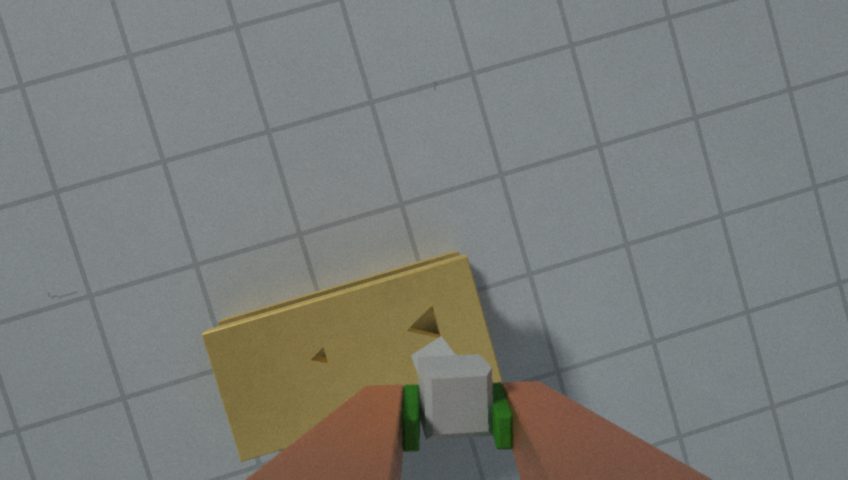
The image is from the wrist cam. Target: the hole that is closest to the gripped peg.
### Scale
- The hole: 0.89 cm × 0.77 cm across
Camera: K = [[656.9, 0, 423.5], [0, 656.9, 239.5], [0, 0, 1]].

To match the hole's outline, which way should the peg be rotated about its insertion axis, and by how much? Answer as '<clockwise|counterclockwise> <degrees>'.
counterclockwise 14
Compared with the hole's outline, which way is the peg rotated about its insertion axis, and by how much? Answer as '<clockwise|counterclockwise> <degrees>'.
clockwise 14
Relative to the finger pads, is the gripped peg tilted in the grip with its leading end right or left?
Left
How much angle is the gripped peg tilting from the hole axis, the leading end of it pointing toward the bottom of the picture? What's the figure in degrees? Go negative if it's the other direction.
+2
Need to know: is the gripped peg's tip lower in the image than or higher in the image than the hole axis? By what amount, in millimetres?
Lower, 1.5 mm
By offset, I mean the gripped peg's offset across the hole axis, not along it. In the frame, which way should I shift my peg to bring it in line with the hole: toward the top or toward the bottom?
top
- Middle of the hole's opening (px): (427, 325)
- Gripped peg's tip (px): (431, 354)
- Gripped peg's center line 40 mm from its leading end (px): (458, 403)
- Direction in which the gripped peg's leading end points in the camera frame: [-0.09, -0.01, 1.00]
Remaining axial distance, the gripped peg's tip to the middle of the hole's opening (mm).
Unclear from nearly end-on: probably 13 to 31 mm. A side view would help.
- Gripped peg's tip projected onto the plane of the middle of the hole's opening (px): (422, 331)
